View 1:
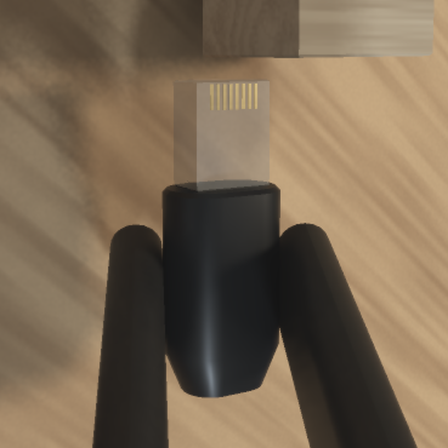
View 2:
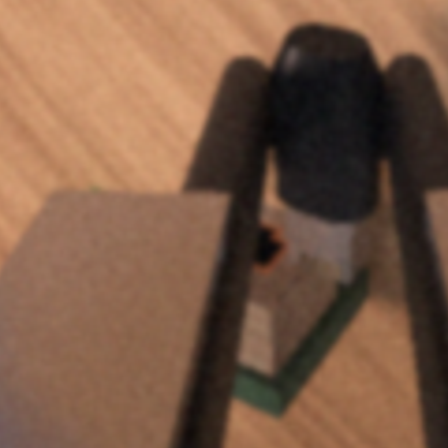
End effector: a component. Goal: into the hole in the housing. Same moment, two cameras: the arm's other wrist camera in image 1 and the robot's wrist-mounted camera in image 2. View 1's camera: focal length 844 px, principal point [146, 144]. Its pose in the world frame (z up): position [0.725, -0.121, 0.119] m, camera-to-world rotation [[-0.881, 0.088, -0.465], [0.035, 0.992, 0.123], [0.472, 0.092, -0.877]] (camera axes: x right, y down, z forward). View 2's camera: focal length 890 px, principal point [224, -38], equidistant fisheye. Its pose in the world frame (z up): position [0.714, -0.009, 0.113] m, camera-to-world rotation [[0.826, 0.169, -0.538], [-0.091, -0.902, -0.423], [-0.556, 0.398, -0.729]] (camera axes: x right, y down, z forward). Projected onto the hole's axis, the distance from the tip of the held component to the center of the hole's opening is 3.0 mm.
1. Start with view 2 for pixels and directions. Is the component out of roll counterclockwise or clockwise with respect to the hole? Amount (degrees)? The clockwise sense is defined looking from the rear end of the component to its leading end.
counterclockwise, 2°

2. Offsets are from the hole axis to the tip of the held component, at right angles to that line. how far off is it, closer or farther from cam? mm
closer, 8.0 mm

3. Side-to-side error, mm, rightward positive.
13.6 mm
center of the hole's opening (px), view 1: [313, 56]
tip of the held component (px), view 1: [221, 79]
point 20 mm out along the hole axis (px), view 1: [312, 191]
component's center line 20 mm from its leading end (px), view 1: [221, 221]
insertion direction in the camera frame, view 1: [-0.01, -0.99, -0.11]
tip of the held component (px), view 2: [327, 261]
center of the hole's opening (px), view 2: [247, 244]
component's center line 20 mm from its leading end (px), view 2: [327, 172]
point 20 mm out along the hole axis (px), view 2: [240, 157]
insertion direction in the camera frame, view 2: [0.07, 0.90, 0.44]
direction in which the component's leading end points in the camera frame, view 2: [0.07, 0.89, 0.45]
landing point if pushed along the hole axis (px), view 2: [327, 274]
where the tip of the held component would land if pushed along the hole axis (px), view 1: [221, 58]
